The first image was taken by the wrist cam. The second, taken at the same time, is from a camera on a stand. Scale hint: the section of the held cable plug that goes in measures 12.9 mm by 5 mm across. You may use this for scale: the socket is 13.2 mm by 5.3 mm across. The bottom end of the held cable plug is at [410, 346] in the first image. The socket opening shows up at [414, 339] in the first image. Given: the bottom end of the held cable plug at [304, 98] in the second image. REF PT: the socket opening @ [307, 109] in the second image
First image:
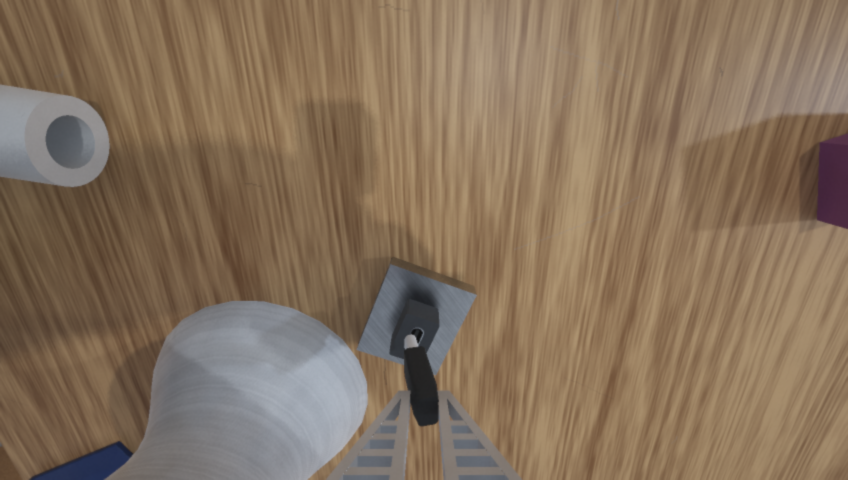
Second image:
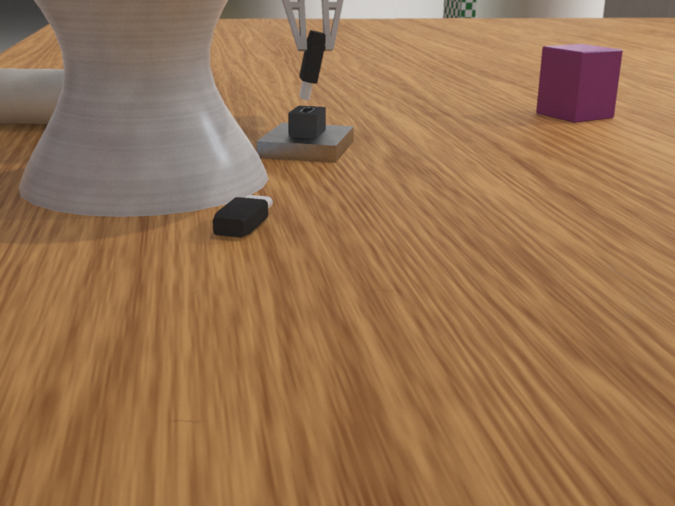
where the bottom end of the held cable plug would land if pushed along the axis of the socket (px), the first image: [410, 337]
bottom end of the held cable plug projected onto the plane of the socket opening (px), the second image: [304, 109]
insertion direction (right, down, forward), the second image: [-0.01, 0.94, 0.35]
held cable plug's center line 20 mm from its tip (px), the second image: [311, 63]
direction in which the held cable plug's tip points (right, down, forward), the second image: [-0.22, 0.92, 0.32]
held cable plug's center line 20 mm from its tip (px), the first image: [418, 377]

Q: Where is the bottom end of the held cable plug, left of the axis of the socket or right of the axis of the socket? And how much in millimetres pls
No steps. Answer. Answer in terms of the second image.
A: 1.7 mm left

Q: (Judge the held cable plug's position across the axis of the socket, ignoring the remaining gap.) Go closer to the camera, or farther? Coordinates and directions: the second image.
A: Closer.

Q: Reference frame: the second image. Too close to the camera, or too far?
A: Too far.

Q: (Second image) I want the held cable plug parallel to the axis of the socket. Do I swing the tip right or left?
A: right

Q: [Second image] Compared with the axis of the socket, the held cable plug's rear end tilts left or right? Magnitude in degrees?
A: 12° right
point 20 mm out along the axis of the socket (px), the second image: [307, 74]

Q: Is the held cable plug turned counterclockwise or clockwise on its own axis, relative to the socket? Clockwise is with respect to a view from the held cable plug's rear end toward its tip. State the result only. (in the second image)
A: counterclockwise

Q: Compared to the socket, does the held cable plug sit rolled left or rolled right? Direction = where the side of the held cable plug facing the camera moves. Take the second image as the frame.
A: right
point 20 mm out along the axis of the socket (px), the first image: [412, 369]
